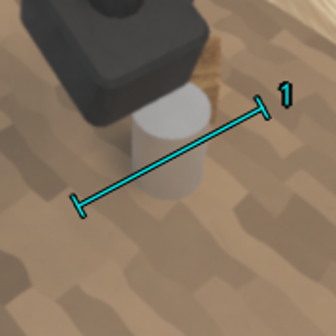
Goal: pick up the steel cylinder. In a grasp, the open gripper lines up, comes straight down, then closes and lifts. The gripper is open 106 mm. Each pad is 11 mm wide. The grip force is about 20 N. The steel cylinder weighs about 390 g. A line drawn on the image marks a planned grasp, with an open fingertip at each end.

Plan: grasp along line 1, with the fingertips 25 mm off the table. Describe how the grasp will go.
It's held firmly, and lifts cleanly.
